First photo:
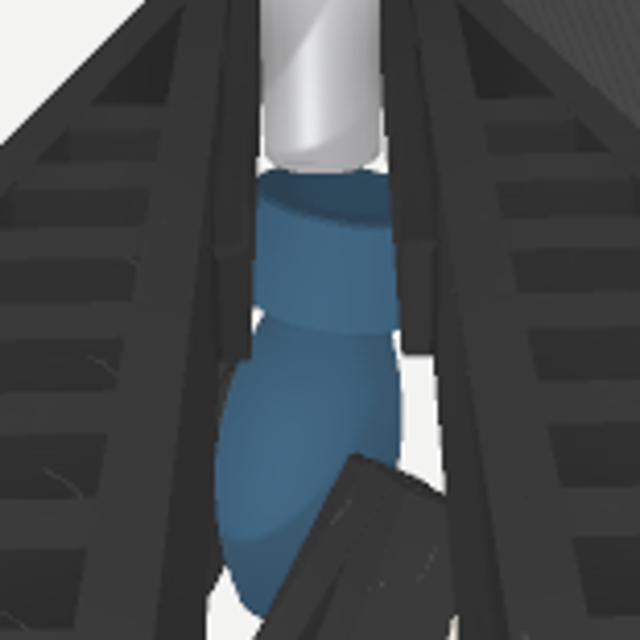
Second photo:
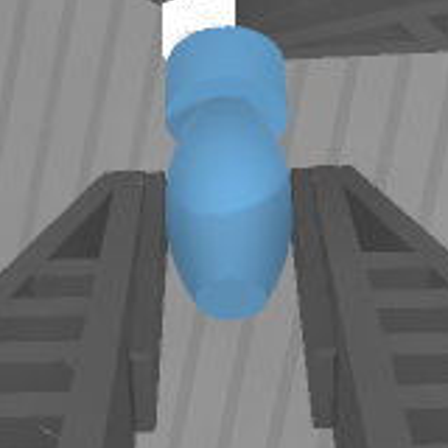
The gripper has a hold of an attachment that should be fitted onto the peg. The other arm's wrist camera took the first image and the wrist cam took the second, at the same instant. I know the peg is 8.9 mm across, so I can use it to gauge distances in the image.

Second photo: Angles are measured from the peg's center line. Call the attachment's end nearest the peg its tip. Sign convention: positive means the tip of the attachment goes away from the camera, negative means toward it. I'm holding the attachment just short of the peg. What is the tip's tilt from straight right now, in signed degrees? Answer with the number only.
11
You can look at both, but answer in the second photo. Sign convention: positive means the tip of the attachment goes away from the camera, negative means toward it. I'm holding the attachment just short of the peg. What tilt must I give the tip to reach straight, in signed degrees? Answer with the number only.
-11
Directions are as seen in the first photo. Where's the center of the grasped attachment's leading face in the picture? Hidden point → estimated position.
[347, 192]
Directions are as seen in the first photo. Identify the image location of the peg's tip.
[322, 149]
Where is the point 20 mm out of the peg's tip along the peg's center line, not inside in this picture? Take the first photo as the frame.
[326, 384]
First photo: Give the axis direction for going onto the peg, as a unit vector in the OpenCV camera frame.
[-0.01, -0.95, -0.31]
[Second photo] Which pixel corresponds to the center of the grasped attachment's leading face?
[225, 66]
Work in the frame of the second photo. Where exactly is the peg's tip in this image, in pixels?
[198, 50]
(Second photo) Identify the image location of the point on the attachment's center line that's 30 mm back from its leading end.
[230, 273]
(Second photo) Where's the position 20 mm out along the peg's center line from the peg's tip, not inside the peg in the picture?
[200, 199]
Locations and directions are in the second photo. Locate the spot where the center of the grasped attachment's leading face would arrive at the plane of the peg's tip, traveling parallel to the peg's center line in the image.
[224, 50]
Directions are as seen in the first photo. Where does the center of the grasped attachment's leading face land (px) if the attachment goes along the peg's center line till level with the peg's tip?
[346, 163]
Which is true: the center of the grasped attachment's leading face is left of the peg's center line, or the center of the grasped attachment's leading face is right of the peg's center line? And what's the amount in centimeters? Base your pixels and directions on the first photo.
Right, 0.2 cm
